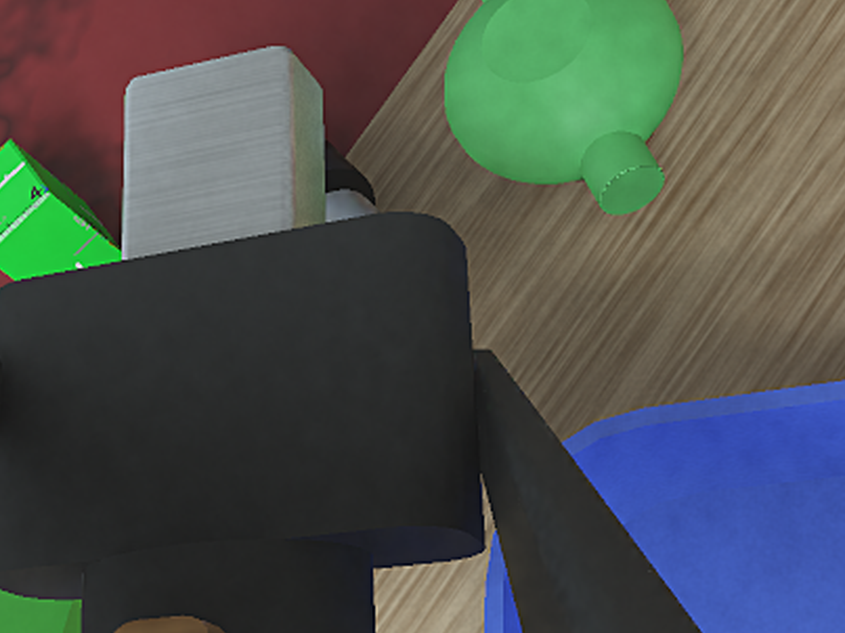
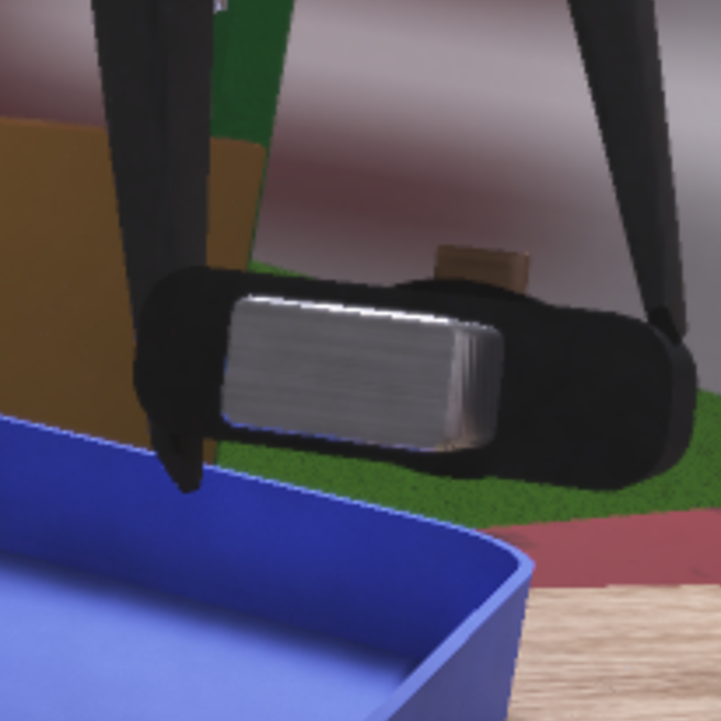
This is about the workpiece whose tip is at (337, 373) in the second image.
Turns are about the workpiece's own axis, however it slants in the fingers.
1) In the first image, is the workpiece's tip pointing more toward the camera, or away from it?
away
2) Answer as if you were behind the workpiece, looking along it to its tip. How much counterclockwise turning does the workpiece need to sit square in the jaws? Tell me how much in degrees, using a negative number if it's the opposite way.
-23
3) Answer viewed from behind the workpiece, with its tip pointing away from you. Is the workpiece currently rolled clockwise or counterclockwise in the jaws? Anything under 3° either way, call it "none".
counterclockwise
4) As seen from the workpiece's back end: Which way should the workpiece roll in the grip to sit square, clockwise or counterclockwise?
clockwise
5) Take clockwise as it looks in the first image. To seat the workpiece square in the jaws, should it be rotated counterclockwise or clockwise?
clockwise
